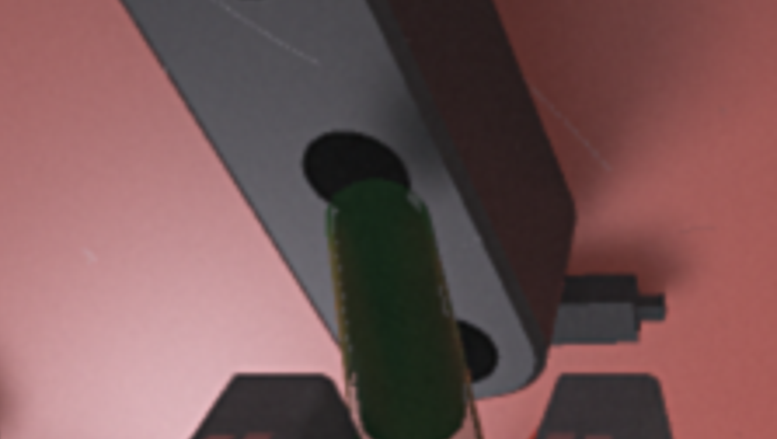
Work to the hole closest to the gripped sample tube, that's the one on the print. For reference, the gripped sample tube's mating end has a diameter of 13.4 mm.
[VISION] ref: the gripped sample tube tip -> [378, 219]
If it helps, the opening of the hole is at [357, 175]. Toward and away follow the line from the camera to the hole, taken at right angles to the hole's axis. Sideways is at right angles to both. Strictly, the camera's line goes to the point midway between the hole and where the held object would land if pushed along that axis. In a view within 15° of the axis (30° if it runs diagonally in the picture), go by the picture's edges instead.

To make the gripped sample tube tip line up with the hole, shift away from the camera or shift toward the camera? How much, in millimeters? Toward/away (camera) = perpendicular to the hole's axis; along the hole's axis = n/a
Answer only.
0.4 mm toward

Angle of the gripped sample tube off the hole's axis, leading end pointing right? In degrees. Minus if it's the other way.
-14.3

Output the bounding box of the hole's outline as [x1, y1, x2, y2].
[302, 130, 410, 217]

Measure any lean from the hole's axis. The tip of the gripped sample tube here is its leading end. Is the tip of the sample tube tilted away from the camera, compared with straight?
Yes

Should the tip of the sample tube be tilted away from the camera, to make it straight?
No

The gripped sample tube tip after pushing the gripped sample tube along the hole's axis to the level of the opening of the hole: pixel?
[390, 192]

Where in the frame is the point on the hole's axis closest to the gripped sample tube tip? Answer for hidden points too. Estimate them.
[344, 201]

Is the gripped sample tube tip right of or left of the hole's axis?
right

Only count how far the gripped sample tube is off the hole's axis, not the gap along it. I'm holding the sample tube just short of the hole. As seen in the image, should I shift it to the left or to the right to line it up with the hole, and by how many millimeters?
To the left, 4.7 mm

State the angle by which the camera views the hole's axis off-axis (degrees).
35.7

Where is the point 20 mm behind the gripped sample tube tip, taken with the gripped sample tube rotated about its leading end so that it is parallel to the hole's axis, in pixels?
[341, 306]

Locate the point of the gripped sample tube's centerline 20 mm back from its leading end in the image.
[392, 297]
